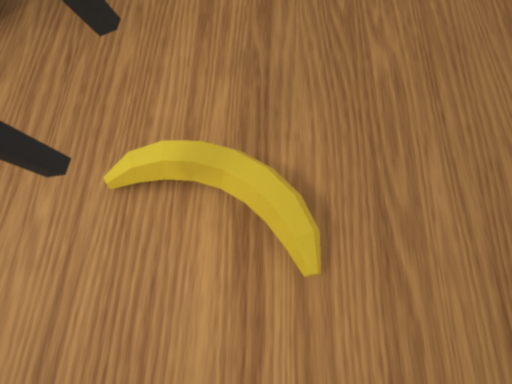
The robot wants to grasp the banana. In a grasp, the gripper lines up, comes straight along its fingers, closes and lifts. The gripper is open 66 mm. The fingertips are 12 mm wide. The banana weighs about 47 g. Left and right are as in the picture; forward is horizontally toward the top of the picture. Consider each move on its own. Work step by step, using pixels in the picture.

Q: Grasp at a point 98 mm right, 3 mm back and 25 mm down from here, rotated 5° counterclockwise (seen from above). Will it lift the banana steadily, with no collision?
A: Open fingertips: [312, 192] and [307, 76]
Their height above the table: 43 mm
Way in: clear.
Between the pads: nothing. They close 42 mm to the side of it.
Answer: No

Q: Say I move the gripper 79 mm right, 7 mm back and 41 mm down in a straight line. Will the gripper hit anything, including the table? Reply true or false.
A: Path of the gripper's tip: [87, 90] to [268, 151]
Height above the table: 68 mm to 28 mm
Nothing is in the way.
Answer: false
